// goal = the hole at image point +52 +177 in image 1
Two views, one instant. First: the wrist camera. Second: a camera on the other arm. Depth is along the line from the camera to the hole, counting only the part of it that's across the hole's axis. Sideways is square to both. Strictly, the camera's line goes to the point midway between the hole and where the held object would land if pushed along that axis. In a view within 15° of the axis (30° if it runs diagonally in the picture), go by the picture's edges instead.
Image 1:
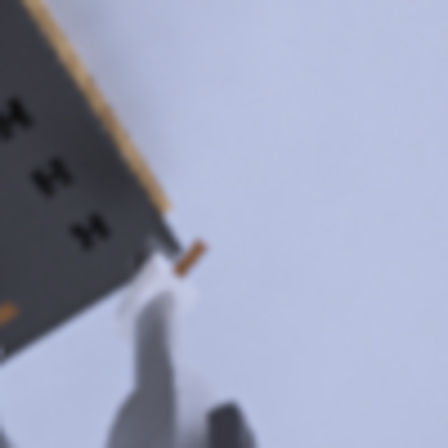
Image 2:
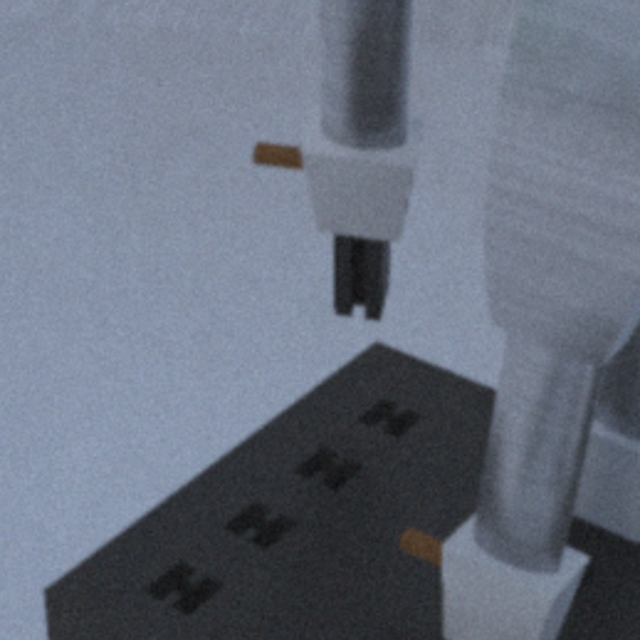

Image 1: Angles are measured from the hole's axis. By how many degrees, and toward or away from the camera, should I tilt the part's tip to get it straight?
16.3 degrees, toward the camera.
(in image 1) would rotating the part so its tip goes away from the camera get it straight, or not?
no
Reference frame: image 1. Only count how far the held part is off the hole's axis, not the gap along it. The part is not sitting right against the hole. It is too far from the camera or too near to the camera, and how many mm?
Too far from the camera, by 14.7 mm.
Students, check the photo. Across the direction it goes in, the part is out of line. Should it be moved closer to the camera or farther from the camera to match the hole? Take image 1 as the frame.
Closer
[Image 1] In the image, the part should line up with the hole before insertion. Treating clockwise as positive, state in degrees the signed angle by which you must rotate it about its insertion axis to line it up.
+22.9°
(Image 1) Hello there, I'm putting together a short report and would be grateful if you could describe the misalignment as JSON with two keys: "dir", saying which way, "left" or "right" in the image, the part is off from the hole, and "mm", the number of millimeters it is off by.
{"dir": "right", "mm": 9.4}
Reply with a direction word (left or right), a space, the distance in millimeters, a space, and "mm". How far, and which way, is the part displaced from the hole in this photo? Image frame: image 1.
right 9.4 mm
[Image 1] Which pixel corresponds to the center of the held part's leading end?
[152, 256]
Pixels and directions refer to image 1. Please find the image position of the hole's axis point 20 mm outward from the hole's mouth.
[77, 237]
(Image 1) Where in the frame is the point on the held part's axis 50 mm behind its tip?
[158, 395]
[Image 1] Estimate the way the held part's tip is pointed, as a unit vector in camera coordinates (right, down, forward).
[0.00, -0.35, 0.94]
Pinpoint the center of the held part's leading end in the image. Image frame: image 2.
[362, 301]
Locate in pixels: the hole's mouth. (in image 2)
[329, 468]
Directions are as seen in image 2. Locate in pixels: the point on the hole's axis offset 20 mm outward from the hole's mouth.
[341, 311]
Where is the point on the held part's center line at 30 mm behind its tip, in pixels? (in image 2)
[364, 92]
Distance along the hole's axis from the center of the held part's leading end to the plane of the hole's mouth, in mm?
11.5 mm
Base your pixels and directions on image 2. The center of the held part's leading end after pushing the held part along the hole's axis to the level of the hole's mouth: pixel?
[354, 385]
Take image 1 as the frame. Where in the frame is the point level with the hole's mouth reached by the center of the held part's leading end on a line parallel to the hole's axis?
[134, 222]
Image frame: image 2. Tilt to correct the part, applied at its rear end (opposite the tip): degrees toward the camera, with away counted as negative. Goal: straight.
-18.3°
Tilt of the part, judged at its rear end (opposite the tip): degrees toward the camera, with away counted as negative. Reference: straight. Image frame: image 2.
18.3°
